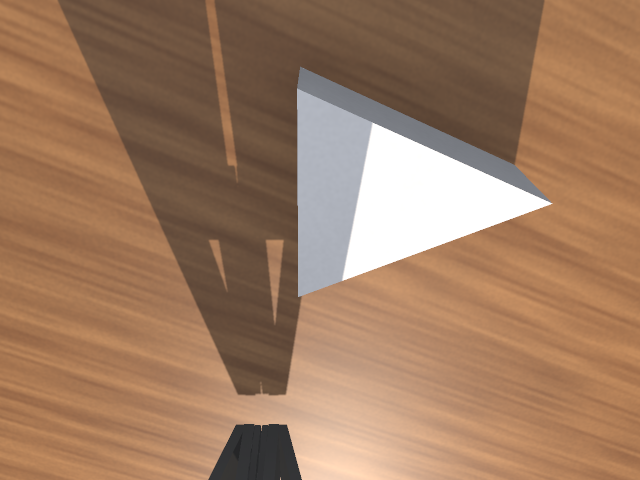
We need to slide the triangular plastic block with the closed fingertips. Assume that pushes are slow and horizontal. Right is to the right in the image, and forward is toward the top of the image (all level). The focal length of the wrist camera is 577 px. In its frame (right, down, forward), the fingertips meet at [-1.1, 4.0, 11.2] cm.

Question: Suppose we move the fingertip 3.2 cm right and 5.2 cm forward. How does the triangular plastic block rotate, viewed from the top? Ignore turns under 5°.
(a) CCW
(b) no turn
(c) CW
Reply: a
